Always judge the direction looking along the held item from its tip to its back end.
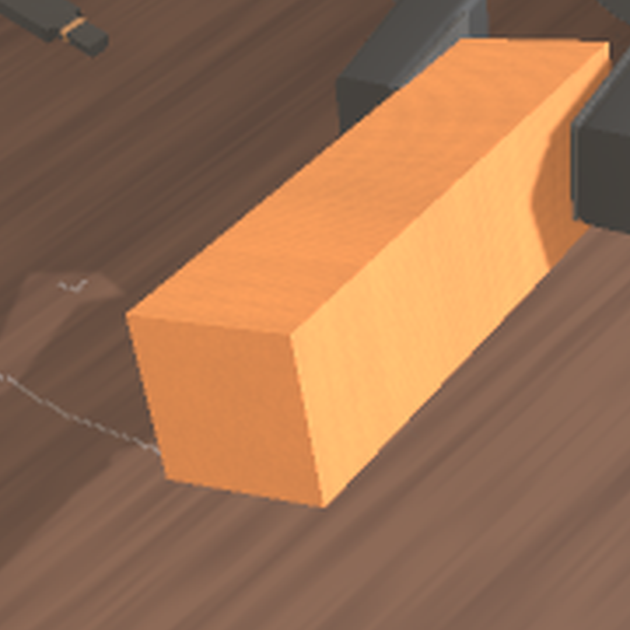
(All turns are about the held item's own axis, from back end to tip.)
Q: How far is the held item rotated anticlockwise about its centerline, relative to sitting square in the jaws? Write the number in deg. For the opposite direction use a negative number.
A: 9.1
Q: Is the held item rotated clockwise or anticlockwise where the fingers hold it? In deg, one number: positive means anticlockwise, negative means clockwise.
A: 9.1
